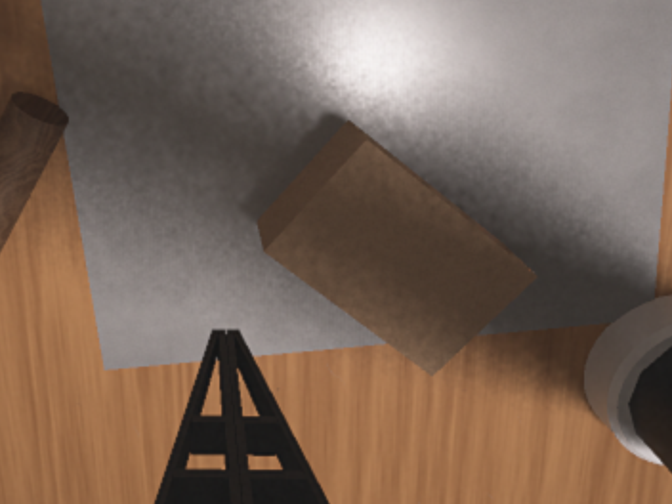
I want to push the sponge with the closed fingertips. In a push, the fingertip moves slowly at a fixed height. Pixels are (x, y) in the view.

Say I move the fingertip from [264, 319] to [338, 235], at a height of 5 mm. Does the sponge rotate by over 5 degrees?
Yes
